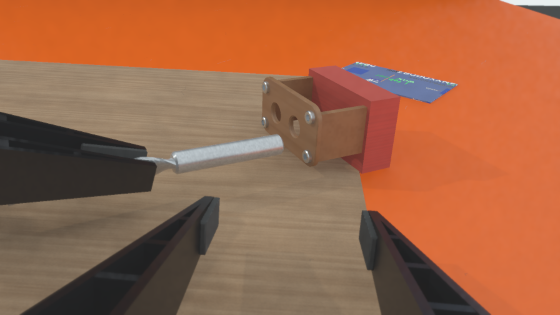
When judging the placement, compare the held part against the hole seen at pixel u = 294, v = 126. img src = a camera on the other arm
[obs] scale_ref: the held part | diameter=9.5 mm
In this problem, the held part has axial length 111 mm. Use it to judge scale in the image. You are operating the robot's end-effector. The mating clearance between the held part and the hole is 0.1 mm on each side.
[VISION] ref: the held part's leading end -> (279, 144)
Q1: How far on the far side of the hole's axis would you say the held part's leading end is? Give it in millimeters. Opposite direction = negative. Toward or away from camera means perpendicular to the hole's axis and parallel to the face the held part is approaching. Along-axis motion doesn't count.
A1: -5.6
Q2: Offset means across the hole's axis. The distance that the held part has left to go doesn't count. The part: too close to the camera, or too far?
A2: Too close
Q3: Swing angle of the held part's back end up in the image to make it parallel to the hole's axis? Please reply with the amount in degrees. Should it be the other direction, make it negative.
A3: 0
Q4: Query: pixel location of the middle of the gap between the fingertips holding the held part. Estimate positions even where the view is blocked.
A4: (147, 168)
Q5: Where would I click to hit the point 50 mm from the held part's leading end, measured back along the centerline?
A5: (172, 163)
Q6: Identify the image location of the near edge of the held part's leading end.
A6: (283, 143)
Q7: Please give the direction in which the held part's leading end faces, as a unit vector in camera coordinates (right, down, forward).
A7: [0.88, -0.17, 0.44]
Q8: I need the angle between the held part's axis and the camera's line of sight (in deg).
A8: 64°
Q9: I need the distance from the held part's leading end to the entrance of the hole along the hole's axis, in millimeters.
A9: 11.7 mm
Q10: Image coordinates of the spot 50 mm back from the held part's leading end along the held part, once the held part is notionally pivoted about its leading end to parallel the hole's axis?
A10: (172, 164)
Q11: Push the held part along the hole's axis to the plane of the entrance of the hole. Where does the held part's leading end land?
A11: (302, 140)
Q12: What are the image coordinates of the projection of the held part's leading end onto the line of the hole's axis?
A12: (272, 130)
